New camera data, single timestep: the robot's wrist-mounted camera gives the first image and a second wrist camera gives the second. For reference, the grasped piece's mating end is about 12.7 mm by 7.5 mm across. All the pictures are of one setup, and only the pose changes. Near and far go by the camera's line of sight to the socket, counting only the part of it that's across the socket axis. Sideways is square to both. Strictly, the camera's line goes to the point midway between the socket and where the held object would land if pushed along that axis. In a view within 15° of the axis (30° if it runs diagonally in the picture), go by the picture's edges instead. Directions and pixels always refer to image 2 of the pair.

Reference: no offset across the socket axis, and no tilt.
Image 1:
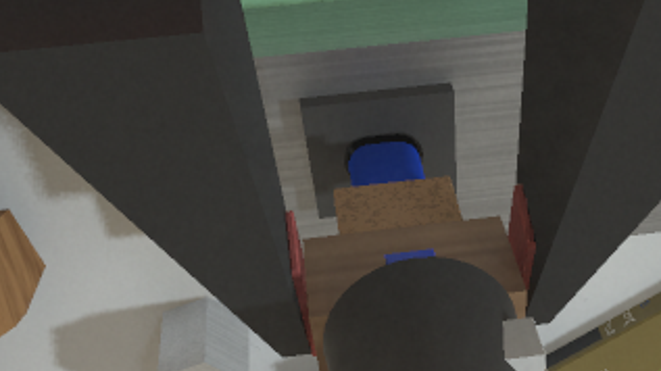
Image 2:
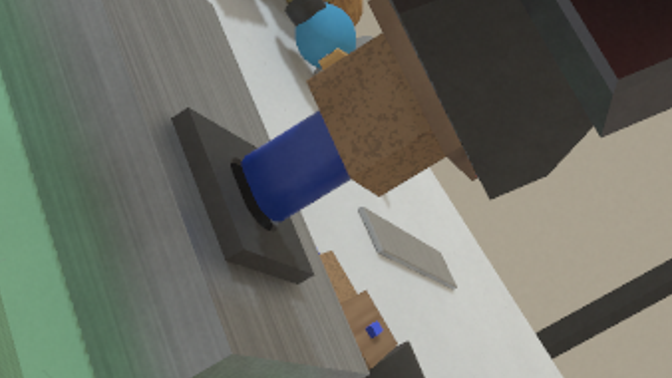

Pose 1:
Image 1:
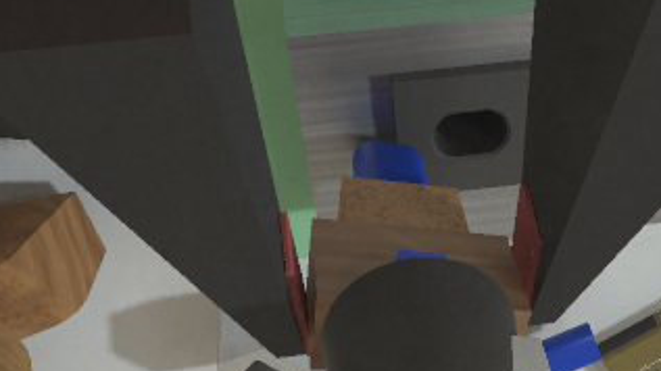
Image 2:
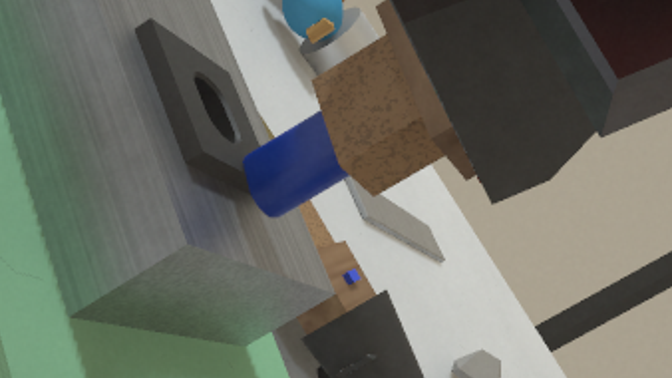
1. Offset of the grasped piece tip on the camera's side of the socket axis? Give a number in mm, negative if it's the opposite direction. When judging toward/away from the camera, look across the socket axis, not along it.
6.1
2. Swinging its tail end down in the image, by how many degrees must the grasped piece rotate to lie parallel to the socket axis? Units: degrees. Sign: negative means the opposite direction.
-1
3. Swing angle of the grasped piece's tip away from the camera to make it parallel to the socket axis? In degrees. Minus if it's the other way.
-1
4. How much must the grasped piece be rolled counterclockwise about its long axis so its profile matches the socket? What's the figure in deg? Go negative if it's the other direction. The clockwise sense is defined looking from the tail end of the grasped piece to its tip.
13
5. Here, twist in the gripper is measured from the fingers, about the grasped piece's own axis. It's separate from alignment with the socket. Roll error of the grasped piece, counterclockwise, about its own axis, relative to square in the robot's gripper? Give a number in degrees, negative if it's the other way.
-13
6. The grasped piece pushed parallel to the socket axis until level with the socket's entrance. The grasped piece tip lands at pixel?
(258, 188)

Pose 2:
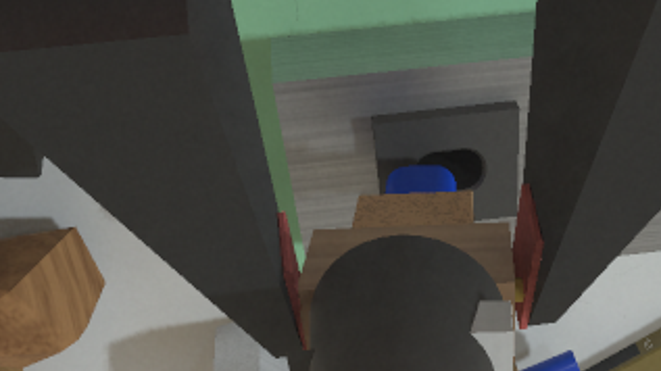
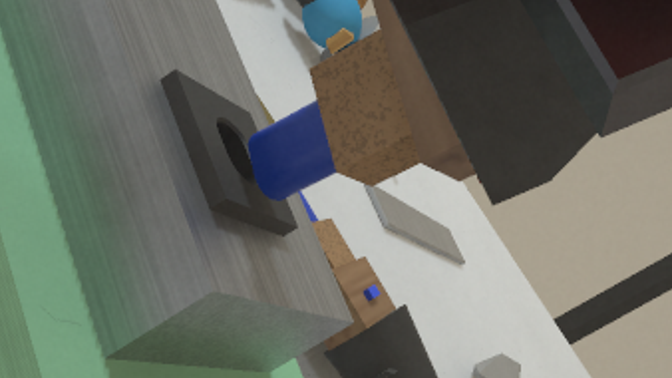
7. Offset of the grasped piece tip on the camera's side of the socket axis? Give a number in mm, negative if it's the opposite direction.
3.2
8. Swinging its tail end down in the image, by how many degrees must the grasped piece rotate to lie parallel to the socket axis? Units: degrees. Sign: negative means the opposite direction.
-4
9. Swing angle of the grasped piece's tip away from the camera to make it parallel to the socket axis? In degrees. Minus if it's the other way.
-10
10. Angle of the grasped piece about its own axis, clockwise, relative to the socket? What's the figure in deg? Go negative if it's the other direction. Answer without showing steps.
0
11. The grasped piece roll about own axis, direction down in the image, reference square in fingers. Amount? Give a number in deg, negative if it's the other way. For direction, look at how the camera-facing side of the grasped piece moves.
0
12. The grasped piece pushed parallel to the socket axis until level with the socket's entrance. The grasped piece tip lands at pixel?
(250, 178)
